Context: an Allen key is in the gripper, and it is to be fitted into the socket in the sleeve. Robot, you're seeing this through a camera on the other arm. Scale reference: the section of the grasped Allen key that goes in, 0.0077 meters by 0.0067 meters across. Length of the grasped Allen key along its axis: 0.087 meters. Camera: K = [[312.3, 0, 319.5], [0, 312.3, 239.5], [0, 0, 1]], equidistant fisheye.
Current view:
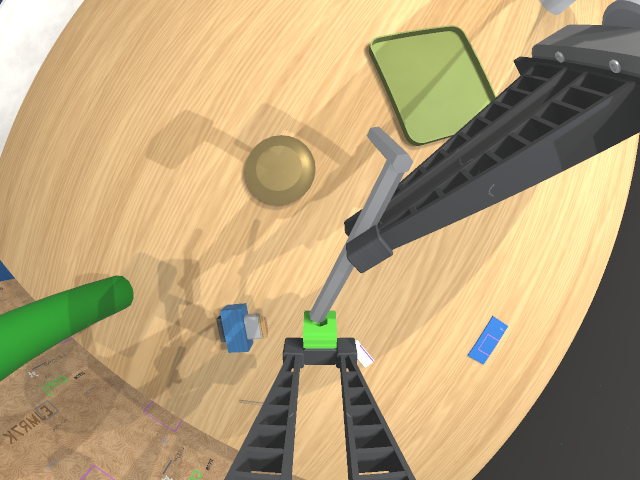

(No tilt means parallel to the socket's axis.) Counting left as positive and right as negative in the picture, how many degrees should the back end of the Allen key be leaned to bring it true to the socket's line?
20.5°
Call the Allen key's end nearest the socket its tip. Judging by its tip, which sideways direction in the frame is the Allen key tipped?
Left
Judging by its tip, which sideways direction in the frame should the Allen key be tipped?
Right
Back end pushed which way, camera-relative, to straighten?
Away from the camera.
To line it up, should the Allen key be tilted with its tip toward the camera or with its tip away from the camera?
Tilt it 9.3° with its tip toward the camera.
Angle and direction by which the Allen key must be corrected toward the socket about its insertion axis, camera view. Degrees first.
9.7° clockwise
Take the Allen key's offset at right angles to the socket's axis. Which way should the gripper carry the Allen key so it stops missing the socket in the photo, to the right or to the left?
It should carry it to the right.
